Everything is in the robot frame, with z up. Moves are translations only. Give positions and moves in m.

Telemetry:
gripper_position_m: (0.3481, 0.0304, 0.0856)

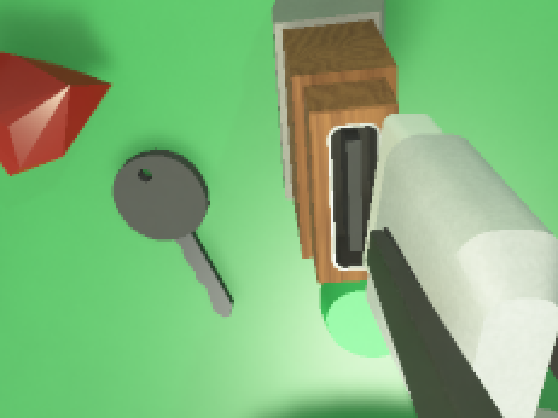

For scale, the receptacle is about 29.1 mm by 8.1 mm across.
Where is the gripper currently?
(0.3481, 0.0304, 0.0856)

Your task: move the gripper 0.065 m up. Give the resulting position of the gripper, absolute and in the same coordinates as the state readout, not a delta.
(0.3481, 0.0304, 0.1506)
